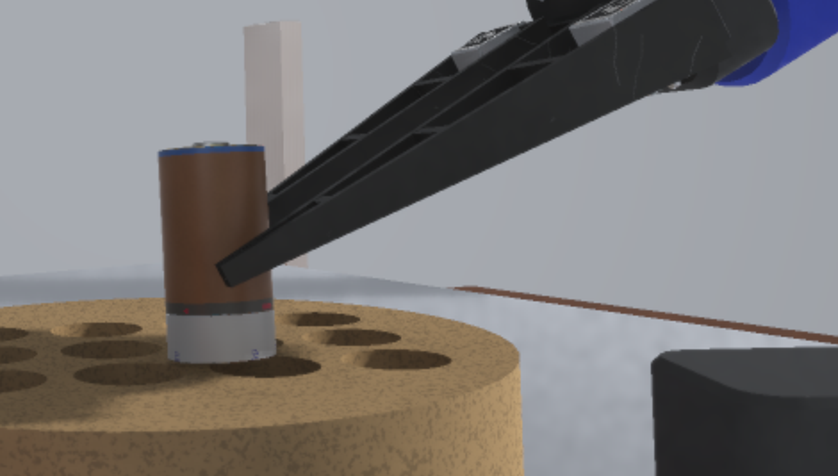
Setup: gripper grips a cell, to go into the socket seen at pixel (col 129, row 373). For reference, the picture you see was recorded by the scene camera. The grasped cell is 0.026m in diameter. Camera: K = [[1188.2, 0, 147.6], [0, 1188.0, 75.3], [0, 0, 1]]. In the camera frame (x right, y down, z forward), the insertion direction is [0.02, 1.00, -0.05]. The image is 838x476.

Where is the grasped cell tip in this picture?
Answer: (222, 356)
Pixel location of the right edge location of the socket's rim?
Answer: (186, 372)
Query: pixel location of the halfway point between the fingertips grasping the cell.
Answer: (205, 271)
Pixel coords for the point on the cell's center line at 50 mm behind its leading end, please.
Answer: (210, 147)
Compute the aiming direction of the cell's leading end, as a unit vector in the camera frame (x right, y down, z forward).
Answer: [0.05, 0.99, -0.11]
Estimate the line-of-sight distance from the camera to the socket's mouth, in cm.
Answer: 28.6 cm
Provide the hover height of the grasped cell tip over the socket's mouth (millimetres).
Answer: 2.2 mm
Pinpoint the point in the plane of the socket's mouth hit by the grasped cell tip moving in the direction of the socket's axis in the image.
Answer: (222, 365)
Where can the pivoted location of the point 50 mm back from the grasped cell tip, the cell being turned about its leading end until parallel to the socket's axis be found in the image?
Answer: (217, 147)
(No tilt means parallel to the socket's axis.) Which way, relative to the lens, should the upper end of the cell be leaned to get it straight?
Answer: Toward the lens
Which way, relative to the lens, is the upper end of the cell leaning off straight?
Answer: Away from the lens
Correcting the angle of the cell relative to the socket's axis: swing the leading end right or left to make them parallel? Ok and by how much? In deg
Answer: left, 2 degrees
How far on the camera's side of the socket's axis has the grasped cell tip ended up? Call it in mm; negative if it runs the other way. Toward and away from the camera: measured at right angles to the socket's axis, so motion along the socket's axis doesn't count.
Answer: -7.2
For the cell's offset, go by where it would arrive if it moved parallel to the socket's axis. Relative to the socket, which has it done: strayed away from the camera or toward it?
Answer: away
